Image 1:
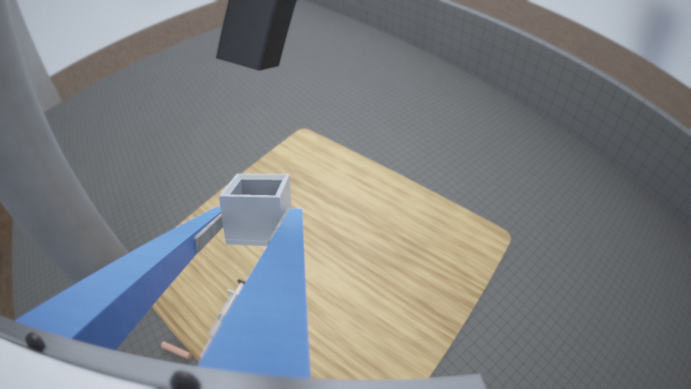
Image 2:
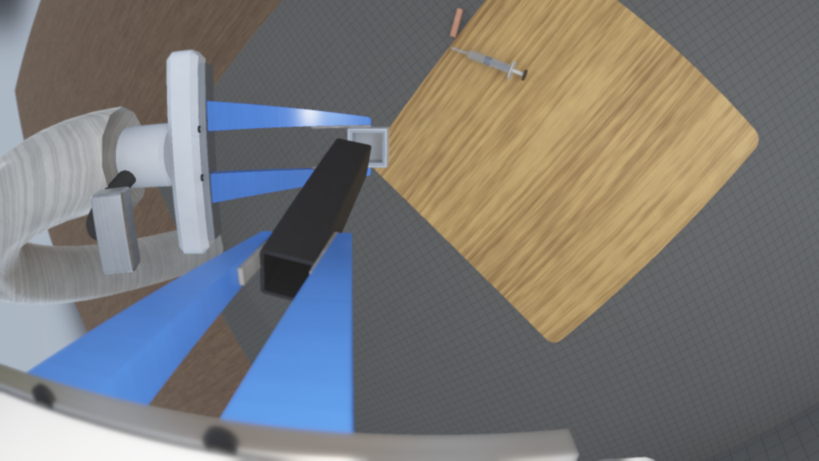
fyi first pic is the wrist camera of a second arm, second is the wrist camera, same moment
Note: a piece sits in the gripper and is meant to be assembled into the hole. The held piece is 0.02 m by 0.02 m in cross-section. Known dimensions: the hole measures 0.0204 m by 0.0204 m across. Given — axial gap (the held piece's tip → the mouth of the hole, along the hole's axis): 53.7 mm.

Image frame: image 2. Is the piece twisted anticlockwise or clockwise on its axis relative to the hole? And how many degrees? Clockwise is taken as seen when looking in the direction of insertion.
11.6° clockwise

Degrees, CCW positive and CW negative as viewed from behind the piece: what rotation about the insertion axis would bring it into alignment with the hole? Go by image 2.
11.6°

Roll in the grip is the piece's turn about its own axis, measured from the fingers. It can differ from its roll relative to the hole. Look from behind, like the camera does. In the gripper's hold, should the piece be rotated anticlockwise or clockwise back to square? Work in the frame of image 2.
It should be rotated anticlockwise by 10.9 degrees.

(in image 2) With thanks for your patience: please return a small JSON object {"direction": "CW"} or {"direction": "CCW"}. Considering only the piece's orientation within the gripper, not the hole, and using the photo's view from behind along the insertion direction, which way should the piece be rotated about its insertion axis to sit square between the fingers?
{"direction": "CCW"}

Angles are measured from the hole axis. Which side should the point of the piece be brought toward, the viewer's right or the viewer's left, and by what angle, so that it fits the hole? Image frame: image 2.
The viewer's left, 4.9°

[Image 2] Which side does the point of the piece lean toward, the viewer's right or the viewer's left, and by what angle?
The viewer's right, 4.9°

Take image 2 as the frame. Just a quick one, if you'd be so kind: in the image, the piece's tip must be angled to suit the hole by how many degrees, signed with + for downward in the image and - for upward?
+15.9°

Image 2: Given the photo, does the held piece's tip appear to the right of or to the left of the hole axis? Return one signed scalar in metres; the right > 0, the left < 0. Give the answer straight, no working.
-0.0028

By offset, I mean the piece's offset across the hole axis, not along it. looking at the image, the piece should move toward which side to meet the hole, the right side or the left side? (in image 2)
the right side
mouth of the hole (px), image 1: (256, 184)
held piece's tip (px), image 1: (248, 61)
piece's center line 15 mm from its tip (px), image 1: (256, 25)
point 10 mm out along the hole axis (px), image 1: (254, 162)
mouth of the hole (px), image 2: (367, 148)
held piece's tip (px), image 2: (351, 158)
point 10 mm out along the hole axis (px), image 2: (365, 149)
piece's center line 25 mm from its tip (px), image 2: (340, 177)
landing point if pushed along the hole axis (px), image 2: (362, 148)
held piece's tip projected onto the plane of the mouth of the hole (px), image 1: (255, 186)

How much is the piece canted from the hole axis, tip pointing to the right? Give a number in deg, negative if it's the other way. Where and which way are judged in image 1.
-14.1

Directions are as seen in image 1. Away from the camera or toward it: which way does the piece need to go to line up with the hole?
away

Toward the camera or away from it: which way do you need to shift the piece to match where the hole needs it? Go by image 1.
Away
